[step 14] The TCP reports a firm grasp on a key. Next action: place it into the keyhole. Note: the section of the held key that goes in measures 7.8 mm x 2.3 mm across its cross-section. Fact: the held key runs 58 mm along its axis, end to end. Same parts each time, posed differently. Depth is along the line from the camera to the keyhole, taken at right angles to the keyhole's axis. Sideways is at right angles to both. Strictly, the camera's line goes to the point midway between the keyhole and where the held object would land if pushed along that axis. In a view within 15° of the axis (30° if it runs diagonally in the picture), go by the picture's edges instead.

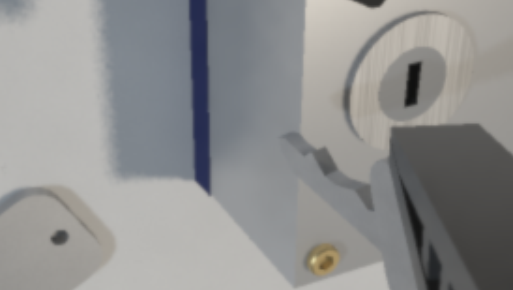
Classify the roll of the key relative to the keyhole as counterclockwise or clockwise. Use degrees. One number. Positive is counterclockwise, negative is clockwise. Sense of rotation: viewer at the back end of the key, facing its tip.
11

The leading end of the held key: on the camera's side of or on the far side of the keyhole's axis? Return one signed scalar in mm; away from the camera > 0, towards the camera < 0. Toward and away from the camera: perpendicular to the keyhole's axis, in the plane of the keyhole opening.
-22

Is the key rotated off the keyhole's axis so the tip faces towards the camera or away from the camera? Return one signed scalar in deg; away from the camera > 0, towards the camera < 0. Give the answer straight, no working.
7

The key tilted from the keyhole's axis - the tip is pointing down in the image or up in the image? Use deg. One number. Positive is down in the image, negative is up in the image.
2

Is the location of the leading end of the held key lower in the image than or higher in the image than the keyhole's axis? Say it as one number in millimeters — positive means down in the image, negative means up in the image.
20

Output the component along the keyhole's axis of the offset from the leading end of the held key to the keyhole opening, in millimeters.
9

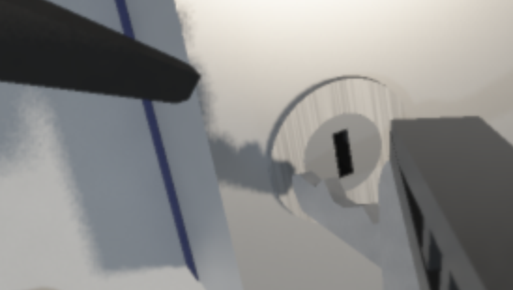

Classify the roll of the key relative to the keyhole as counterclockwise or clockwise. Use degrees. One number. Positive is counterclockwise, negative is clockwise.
-9

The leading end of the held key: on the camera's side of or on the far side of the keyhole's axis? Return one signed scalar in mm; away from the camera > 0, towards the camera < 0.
-4

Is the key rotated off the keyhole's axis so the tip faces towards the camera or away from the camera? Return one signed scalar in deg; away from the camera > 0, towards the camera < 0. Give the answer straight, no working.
6

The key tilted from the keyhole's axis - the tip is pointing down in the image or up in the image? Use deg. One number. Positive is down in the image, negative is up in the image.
5

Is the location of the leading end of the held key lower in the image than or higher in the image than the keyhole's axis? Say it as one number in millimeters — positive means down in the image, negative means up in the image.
8

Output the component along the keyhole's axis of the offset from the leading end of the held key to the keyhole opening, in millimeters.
2

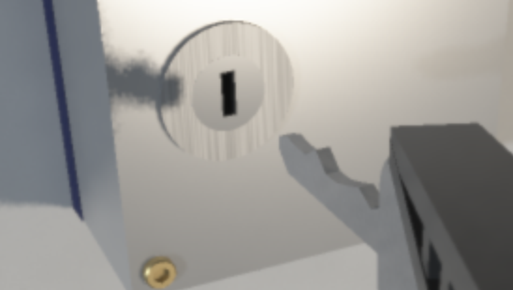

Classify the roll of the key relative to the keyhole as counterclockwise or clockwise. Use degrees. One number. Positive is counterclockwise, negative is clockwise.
0

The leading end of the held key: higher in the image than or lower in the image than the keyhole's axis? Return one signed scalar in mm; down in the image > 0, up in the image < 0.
0

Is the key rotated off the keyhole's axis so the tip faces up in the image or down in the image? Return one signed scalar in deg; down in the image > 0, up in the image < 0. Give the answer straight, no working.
0

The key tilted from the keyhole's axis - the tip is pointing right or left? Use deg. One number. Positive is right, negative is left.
0

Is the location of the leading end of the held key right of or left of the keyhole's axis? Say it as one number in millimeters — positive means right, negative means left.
0

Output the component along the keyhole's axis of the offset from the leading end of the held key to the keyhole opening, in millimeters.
24

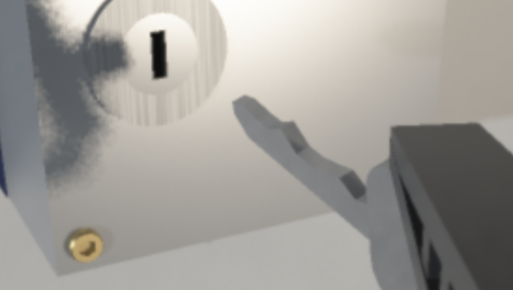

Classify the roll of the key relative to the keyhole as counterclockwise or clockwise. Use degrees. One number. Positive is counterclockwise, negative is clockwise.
16

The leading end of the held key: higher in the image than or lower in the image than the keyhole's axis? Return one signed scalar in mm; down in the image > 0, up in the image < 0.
1

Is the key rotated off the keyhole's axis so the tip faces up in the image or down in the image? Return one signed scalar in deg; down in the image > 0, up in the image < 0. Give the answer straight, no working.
-10

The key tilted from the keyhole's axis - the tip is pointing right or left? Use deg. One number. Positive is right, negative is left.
-10

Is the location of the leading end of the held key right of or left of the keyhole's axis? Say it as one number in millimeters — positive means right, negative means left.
3

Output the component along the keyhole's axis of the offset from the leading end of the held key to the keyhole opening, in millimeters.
25

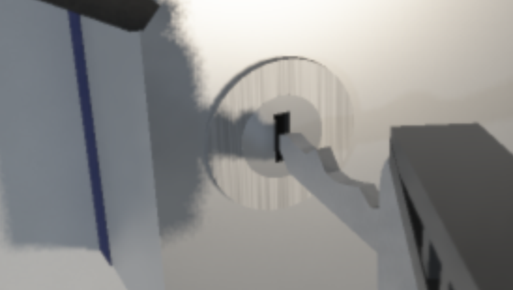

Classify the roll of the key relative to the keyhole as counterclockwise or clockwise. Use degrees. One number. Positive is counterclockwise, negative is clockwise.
0

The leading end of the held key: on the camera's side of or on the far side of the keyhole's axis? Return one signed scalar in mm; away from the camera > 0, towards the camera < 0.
0

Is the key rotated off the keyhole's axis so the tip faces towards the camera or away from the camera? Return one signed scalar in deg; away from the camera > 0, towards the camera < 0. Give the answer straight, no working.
0

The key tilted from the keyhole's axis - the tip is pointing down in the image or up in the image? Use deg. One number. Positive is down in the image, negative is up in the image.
0

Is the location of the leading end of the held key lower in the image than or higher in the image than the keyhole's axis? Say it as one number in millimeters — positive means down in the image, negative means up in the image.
0

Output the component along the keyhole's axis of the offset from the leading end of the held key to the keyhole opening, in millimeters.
2

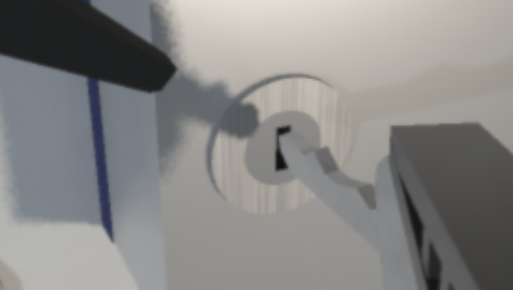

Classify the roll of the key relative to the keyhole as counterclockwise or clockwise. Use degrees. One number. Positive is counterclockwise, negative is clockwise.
6

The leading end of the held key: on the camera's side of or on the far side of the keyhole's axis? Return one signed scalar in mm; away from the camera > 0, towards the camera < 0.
-6

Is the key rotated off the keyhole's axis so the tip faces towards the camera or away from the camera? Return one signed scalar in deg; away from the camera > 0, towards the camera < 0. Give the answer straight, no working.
4

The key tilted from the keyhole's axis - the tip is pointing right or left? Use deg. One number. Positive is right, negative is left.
-4

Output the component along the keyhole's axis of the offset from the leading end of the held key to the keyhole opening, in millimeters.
7

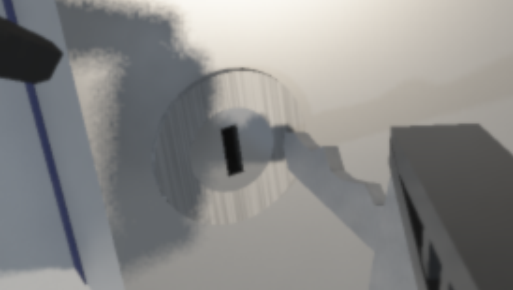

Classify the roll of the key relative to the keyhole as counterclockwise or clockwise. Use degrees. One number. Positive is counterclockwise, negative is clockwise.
-16

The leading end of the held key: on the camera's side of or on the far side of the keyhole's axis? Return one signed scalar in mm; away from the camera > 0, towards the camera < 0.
7

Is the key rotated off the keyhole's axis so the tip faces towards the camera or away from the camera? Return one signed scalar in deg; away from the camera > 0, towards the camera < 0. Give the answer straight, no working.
1

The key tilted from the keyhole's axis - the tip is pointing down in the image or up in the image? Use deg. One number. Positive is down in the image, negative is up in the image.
-2

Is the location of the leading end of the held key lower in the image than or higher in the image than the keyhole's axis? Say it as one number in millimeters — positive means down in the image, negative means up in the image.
-7

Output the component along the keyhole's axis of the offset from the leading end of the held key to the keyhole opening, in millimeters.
1

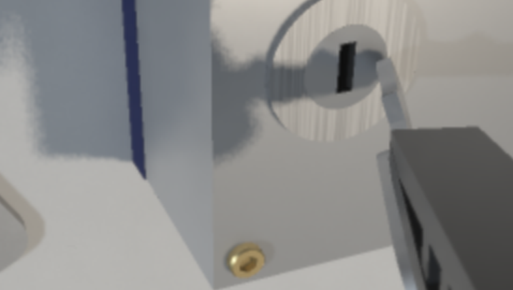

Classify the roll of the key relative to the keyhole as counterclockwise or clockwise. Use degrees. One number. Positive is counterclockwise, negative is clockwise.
26

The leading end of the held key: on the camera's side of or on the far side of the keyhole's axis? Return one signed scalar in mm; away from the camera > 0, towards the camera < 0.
4

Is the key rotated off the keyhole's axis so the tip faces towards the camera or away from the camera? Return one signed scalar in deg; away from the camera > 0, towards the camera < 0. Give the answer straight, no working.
11

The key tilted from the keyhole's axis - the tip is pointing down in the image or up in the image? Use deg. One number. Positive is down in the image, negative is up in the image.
-19

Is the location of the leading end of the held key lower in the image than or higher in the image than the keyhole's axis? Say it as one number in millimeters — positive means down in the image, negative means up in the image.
-4

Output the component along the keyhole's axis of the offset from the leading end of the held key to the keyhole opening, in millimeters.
1
